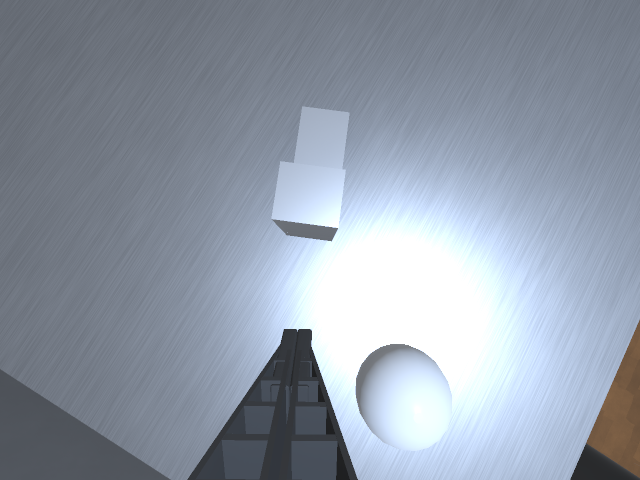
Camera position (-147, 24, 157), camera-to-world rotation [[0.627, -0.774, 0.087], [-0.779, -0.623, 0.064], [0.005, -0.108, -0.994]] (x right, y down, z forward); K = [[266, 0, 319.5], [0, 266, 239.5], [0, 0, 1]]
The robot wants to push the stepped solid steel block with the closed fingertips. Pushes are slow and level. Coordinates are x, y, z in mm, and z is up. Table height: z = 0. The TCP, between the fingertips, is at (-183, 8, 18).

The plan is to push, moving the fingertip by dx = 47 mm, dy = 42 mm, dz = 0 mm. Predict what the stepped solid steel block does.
It slides, and turns clockwise by about 5° (seen from above).
